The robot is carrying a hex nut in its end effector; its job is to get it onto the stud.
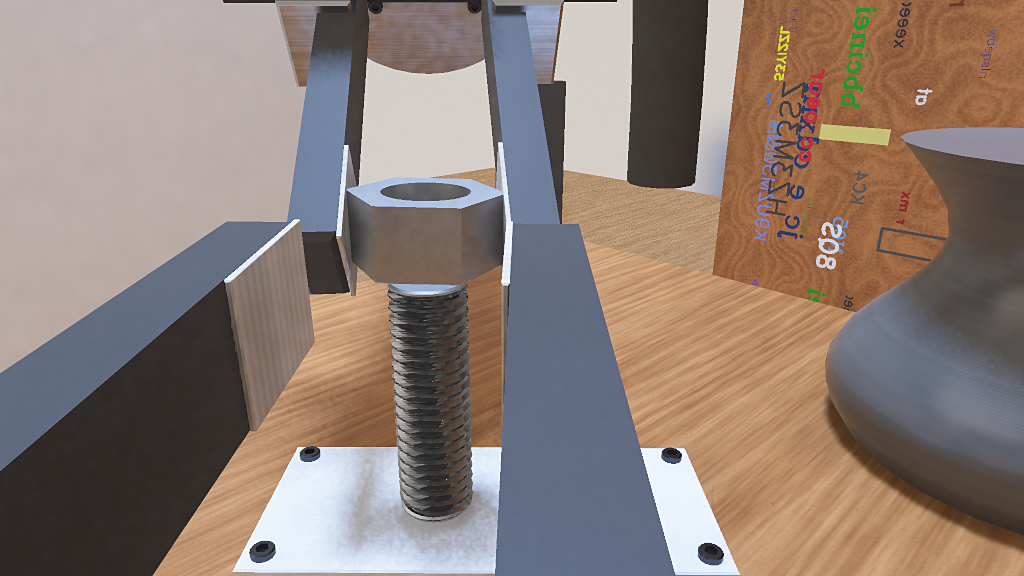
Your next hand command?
It's lined up and straight, so slide it straight on.
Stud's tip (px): (427, 278)
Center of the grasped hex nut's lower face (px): (427, 262)
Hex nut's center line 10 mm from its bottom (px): (426, 221)
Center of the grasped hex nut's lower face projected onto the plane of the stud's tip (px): (427, 278)
